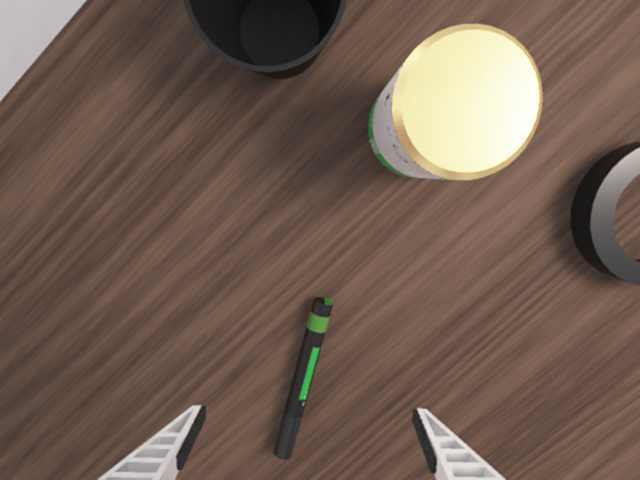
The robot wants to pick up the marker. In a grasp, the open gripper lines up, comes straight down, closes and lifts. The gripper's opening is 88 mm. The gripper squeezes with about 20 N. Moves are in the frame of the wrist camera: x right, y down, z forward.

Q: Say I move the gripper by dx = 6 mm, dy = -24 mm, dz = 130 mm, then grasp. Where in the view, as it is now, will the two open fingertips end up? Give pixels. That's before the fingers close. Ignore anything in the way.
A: (263, 305) and (379, 306)

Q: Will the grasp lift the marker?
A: No

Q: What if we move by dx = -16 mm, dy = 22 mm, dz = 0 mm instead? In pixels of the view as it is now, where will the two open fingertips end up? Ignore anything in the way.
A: (169, 463) and (375, 466)

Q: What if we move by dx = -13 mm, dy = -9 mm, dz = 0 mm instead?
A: (174, 390) and (380, 393)
